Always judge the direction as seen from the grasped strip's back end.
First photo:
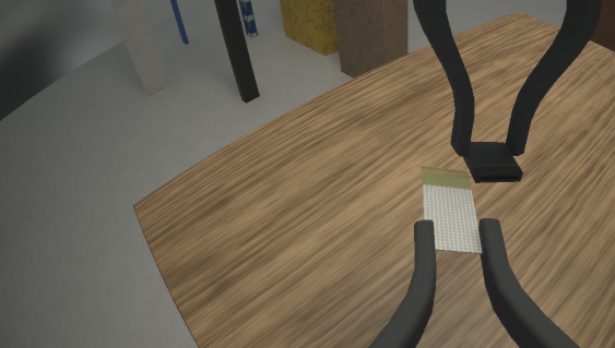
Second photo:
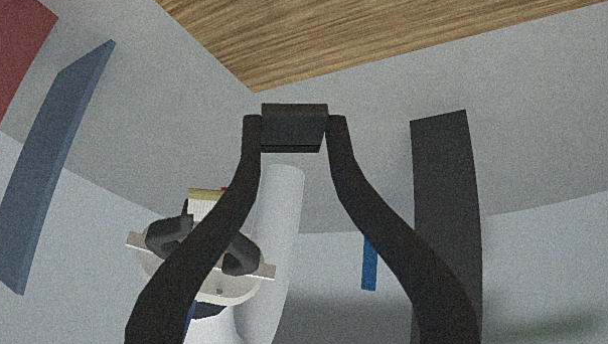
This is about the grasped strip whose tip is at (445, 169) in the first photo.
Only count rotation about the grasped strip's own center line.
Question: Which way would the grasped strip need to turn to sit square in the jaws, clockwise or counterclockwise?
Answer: Counterclockwise
